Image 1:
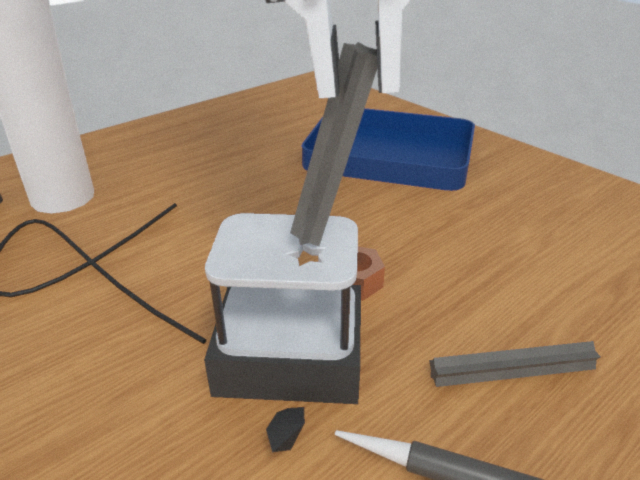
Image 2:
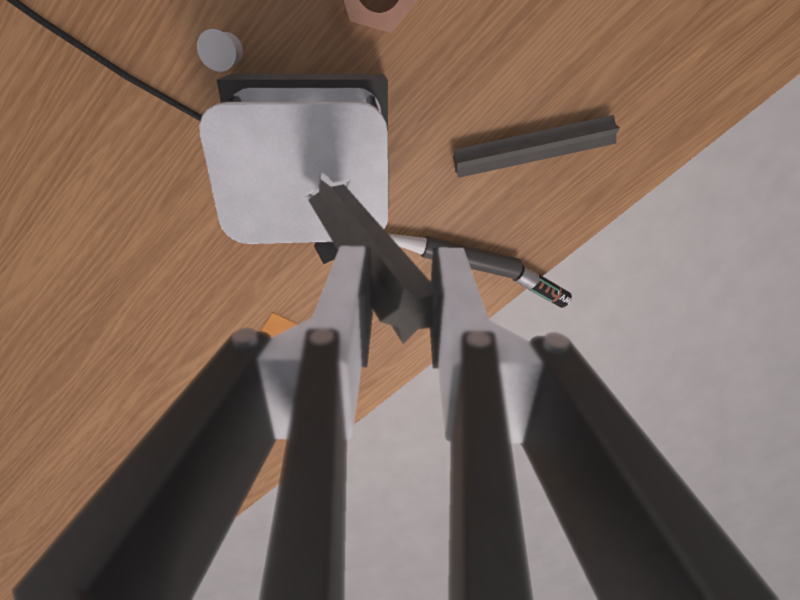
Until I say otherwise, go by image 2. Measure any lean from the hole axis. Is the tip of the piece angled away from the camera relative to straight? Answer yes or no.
yes
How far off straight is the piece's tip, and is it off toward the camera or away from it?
4°, away from the camera
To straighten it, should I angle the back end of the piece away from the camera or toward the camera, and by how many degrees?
Away from the camera, 4 degrees
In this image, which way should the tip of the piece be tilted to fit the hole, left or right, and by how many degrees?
Right, 15 degrees
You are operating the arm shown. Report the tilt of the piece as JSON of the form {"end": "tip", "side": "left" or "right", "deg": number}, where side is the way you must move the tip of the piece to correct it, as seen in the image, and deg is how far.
{"end": "tip", "side": "right", "deg": 15}
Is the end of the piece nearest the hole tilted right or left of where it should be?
left
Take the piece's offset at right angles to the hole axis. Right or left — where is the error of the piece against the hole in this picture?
Left
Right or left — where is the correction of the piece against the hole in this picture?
Right
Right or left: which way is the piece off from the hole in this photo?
It's off to the left.
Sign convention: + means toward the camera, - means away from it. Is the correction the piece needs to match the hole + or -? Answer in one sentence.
The correction is -.
